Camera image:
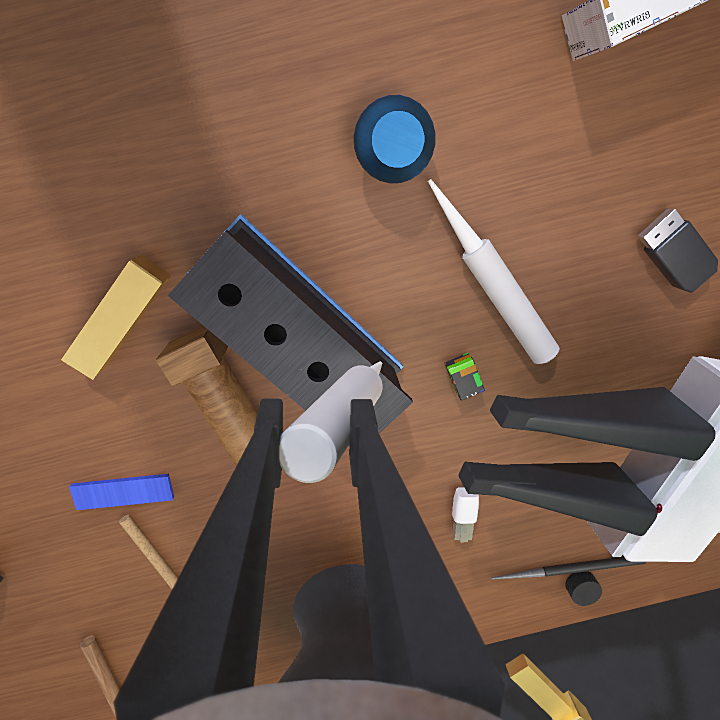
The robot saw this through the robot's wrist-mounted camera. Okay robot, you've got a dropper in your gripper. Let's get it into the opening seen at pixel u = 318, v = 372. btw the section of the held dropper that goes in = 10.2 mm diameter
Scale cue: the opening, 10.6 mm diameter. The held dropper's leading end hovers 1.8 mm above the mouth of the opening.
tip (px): (380, 363)
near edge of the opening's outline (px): (316, 361)
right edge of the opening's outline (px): (329, 370)
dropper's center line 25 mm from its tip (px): (370, 375)
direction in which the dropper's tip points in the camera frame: [0.20, -0.19, 0.96]
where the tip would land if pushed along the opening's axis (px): (379, 362)
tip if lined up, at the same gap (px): (318, 373)

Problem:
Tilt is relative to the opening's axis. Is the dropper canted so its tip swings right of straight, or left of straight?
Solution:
Right

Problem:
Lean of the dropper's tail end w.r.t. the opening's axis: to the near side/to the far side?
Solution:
near side

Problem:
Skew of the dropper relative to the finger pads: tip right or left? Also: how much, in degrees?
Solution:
right, 16°

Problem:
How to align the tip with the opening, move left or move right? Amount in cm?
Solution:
left, 3.00 cm

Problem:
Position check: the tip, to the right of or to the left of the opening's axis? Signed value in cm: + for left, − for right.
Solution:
-3.00
